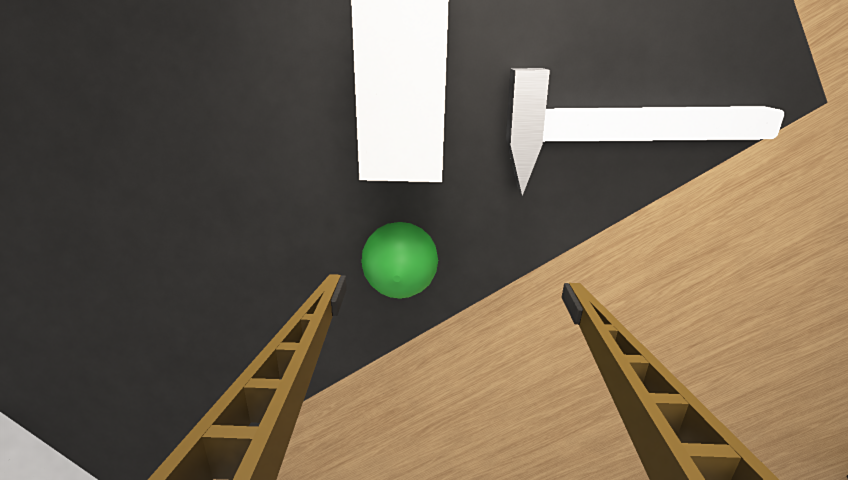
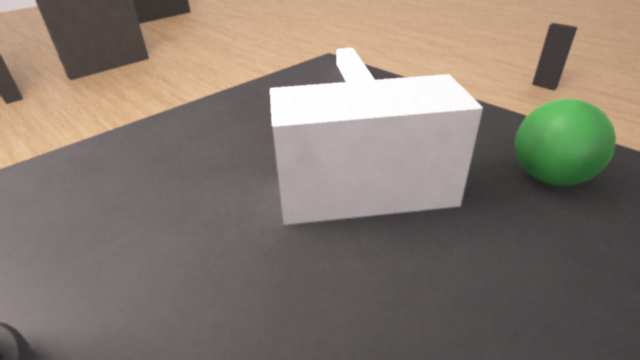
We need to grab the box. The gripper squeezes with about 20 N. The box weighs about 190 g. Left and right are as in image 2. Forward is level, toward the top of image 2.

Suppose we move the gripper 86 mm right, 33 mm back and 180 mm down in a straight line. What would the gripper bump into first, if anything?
Nothing
